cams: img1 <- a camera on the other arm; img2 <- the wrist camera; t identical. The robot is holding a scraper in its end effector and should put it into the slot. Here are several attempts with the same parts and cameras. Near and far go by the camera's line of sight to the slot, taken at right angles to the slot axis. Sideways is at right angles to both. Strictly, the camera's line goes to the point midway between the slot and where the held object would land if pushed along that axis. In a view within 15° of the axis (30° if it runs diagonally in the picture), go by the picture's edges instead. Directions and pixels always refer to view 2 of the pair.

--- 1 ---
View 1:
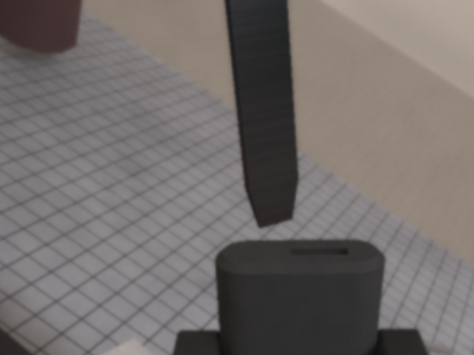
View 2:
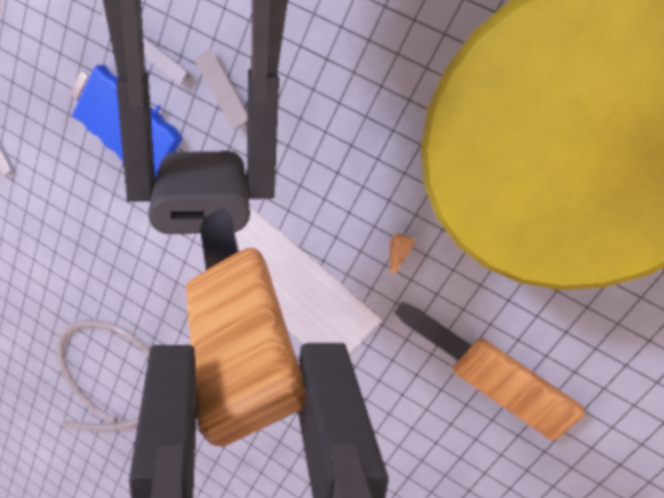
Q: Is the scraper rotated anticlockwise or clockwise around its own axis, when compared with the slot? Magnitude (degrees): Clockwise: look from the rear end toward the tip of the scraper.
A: Anticlockwise, 30°
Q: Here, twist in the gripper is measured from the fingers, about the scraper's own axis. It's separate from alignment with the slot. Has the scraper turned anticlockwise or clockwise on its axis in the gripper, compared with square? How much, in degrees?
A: Anticlockwise, 30°
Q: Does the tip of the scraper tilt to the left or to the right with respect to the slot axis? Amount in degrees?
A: Left, 5°
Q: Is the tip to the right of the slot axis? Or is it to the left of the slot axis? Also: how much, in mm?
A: Right, 8.8 mm

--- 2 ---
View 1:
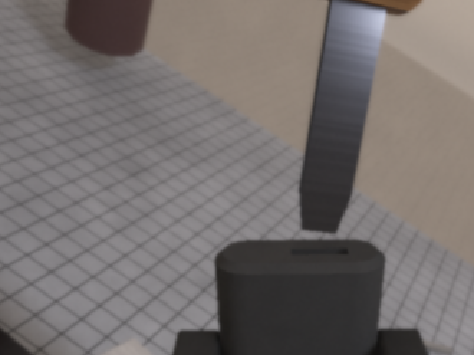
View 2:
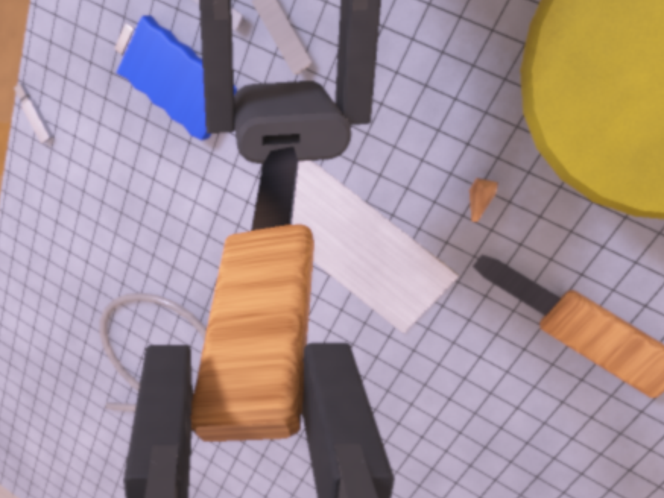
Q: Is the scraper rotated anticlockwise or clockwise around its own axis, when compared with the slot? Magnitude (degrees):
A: Anticlockwise, 13°
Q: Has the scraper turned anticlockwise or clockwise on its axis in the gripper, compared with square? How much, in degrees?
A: Anticlockwise, 16°
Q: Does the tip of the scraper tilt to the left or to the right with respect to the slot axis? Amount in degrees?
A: Right, 14°

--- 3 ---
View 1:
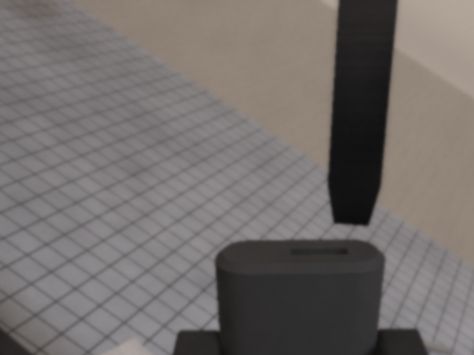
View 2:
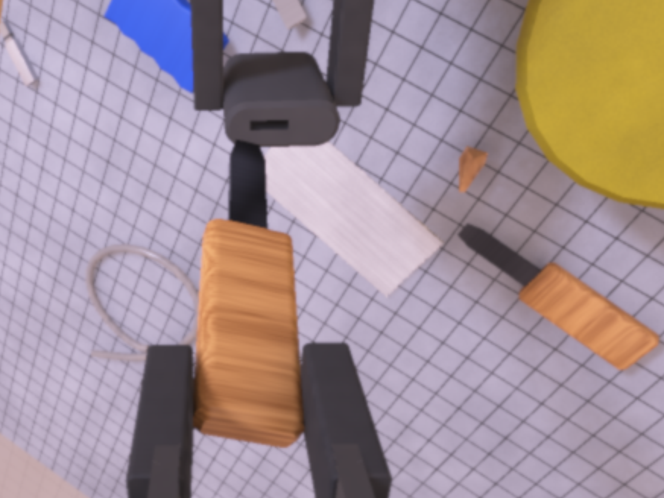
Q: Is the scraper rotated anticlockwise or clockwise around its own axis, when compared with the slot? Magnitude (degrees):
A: Clockwise, 16°
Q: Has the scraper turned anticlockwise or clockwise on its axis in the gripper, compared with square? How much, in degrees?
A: Clockwise, 16°
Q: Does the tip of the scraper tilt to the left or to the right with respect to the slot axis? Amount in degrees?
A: Right, 4°
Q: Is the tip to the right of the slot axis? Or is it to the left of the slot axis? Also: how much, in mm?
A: Left, 7.2 mm

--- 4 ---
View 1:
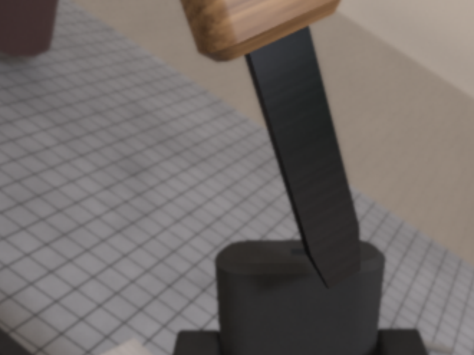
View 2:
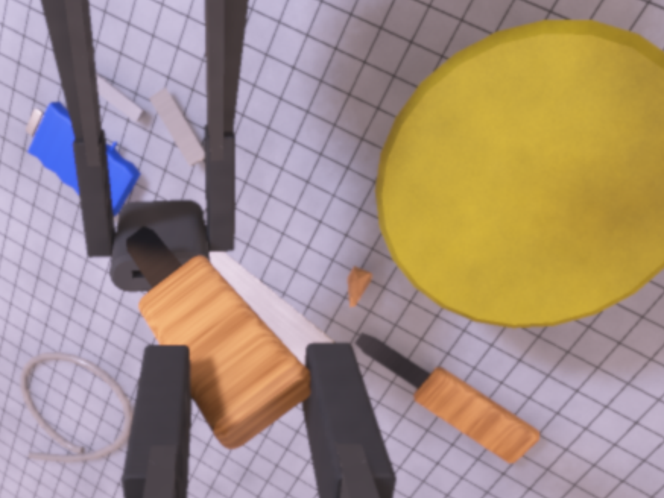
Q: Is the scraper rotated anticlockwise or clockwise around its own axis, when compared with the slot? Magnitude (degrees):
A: Anticlockwise, 31°
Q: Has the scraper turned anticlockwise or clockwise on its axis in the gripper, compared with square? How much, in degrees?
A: Anticlockwise, 31°
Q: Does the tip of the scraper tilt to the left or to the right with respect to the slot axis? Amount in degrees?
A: Left, 17°
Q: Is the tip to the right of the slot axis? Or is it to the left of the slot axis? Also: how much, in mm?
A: Left, 5.5 mm

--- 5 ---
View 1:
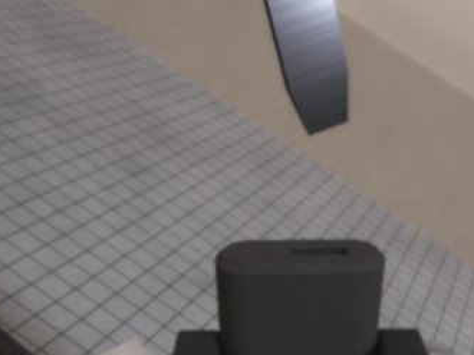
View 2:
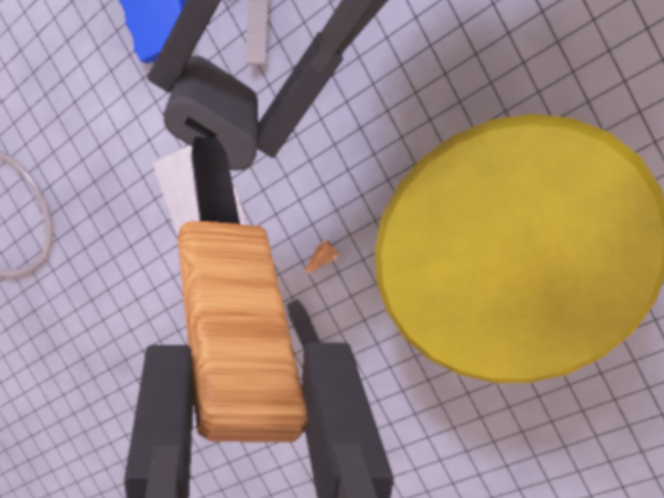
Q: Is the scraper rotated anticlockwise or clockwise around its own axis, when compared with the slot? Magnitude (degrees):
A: Anticlockwise, 21°
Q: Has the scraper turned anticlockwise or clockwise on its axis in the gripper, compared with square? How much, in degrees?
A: Clockwise, 12°
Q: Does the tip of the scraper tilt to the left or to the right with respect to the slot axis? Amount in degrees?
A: Left, 12°
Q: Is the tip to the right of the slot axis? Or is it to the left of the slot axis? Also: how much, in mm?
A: Right, 2.3 mm

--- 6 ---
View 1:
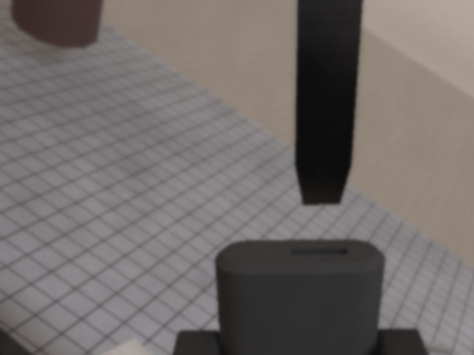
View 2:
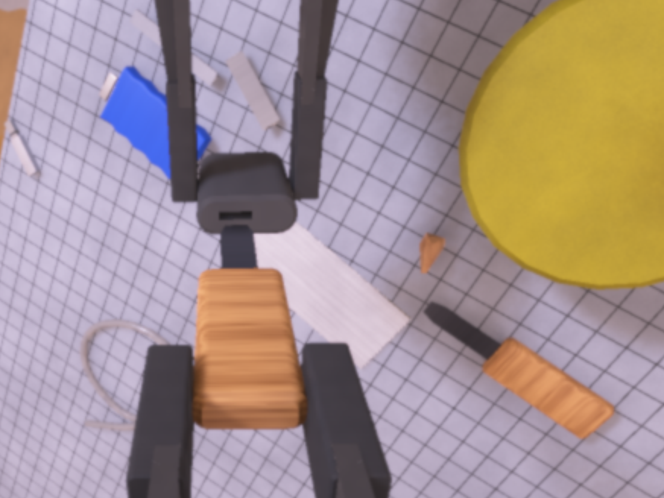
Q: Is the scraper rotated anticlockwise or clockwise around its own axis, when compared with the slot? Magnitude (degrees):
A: 0°
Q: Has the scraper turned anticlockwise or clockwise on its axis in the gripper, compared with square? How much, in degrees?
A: 0°
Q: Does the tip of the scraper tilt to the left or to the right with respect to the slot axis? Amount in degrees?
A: 0°
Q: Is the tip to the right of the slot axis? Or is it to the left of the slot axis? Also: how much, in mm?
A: 0.0 mm
